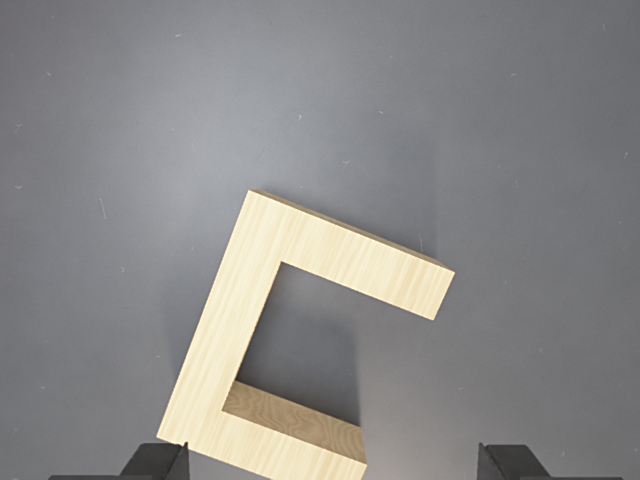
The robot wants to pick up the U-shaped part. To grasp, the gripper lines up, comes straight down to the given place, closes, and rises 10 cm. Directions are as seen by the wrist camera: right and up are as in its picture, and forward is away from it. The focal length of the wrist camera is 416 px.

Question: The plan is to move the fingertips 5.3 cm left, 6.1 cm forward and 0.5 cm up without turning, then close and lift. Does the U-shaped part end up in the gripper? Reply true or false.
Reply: false
